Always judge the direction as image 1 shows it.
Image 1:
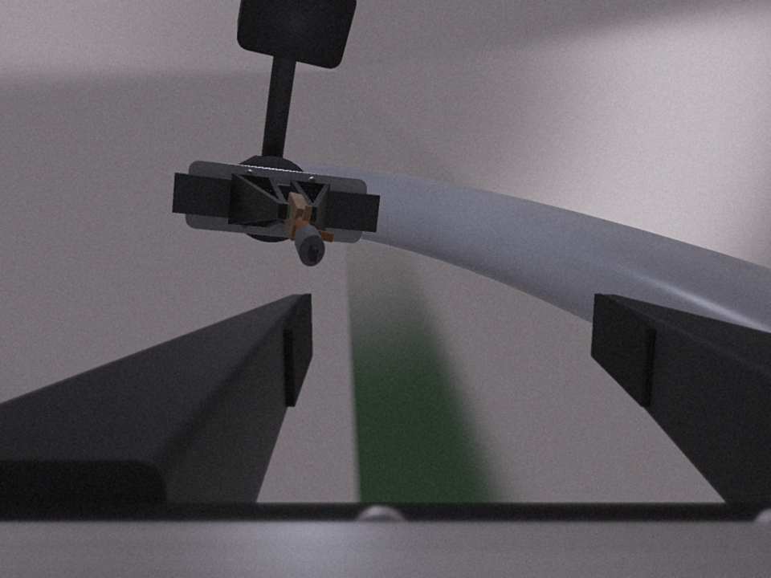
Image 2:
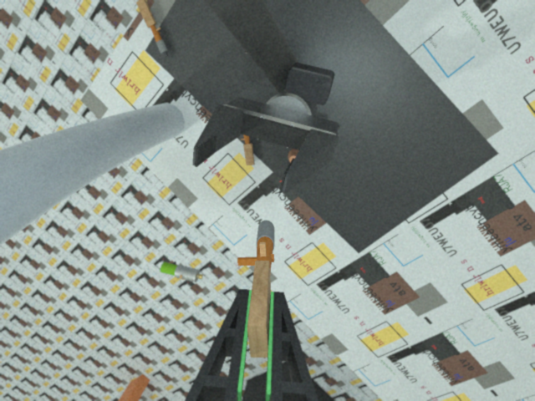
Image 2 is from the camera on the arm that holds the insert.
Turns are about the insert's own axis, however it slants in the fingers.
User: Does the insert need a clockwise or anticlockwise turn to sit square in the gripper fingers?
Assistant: anticlockwise
